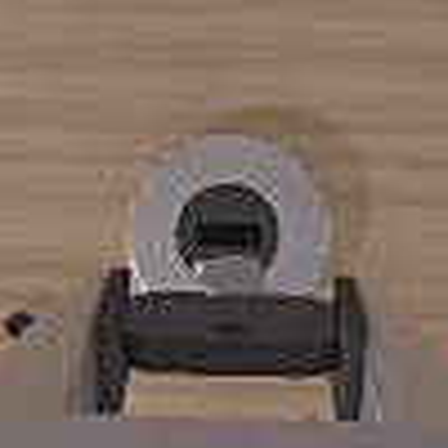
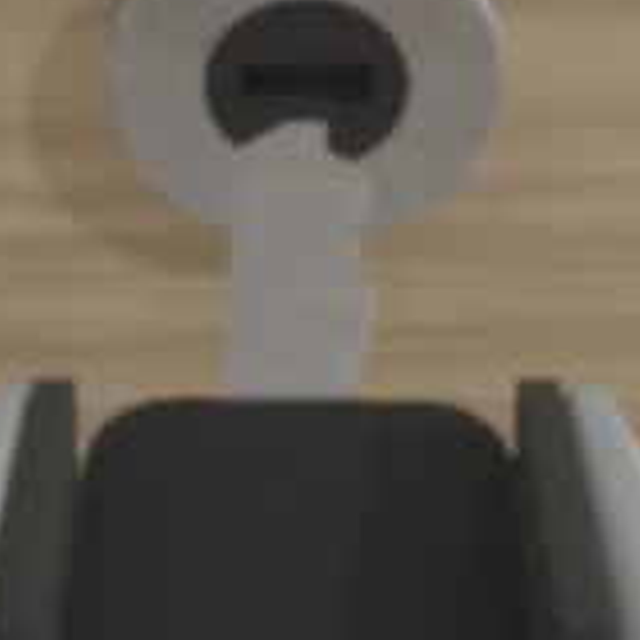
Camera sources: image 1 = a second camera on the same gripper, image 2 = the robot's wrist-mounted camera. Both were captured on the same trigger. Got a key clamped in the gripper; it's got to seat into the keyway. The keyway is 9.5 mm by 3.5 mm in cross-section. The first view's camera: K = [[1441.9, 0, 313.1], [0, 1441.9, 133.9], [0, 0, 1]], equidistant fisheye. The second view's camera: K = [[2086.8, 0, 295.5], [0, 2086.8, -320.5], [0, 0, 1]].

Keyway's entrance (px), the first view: (228, 234)
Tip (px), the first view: (227, 265)
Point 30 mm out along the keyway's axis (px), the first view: (225, 277)
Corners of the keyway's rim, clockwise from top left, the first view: (194, 221), (261, 223), (261, 248), (194, 245)
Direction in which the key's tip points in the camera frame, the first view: [-0.07, -0.10, 0.99]
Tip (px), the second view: (306, 140)
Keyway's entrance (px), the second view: (306, 85)
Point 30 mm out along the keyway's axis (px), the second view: (308, 380)
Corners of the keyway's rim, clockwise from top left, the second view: (239, 65), (372, 65), (372, 106), (240, 106)
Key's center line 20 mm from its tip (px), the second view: (301, 345)
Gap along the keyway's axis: 10 mm
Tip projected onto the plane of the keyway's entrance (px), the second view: (306, 56)
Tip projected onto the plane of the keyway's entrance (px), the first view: (227, 252)

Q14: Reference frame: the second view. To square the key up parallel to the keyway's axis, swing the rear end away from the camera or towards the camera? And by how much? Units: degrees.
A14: 0 deg

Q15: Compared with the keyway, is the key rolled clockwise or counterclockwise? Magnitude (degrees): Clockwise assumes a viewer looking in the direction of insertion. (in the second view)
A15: 0 deg

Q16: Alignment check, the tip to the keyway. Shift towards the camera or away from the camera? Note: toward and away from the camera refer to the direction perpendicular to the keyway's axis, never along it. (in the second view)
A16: Away

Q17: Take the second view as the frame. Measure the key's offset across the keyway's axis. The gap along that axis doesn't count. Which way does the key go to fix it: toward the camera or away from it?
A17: Away from the camera, 2 mm.

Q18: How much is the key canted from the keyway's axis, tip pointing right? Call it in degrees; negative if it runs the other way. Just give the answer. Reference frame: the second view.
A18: 1
